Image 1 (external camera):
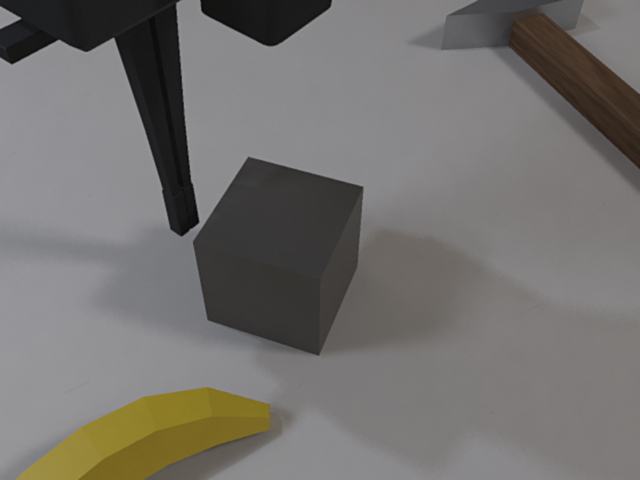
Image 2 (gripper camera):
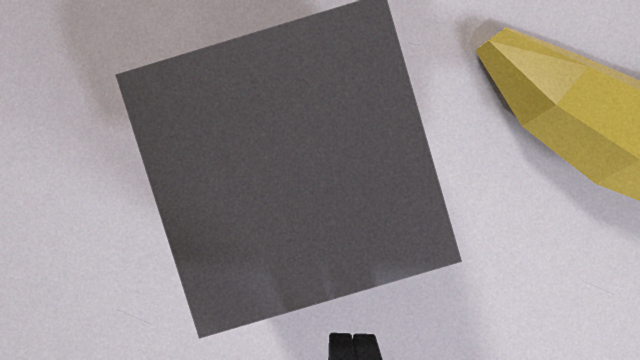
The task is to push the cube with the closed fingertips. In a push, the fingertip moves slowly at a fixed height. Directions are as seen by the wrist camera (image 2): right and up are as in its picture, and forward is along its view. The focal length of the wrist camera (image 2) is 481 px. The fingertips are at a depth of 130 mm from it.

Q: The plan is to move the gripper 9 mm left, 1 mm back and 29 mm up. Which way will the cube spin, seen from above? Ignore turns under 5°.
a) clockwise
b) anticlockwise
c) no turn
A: c

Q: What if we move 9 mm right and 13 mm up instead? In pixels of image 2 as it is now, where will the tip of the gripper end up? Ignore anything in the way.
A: (384, 299)

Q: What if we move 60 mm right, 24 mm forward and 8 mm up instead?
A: (535, 297)

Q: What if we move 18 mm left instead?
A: (284, 347)

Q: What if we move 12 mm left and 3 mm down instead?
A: (307, 357)
